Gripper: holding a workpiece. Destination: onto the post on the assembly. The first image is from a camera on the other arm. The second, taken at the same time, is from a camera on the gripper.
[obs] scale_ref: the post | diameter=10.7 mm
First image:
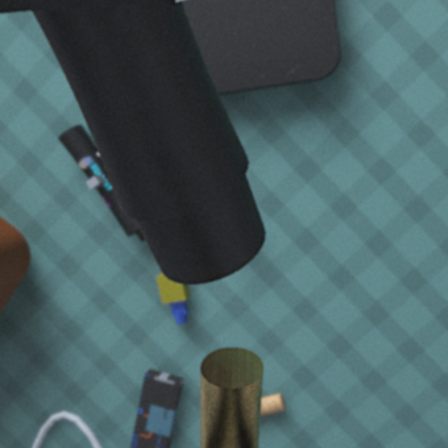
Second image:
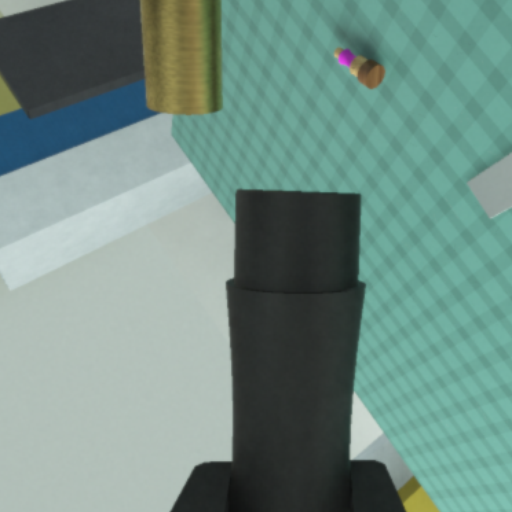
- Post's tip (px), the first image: (232, 366)
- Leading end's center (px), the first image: (213, 247)
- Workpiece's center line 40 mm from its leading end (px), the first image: (123, 39)
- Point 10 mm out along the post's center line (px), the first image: (233, 318)
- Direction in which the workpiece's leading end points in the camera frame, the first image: [0.24, 0.79, 0.57]
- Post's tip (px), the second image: (185, 106)
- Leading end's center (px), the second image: (299, 191)
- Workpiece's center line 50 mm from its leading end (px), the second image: (290, 486)
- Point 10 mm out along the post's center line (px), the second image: (187, 170)
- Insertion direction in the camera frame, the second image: [0.09, -0.91, -0.40]
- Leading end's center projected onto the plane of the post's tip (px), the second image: (302, 108)
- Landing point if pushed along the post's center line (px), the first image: (212, 309)
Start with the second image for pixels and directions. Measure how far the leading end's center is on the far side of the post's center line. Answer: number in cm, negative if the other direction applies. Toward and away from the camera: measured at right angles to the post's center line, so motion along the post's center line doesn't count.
0.1
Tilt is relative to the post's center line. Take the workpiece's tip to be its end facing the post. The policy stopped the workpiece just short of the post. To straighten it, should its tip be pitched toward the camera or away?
Its tip should be pitched toward the camera.
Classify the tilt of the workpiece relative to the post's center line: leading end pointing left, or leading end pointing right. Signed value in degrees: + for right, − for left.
1
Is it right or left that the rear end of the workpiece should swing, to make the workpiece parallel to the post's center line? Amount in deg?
Right, 1°
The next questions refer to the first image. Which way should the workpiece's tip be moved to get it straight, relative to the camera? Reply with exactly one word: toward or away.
toward
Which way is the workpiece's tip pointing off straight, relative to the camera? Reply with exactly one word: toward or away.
away
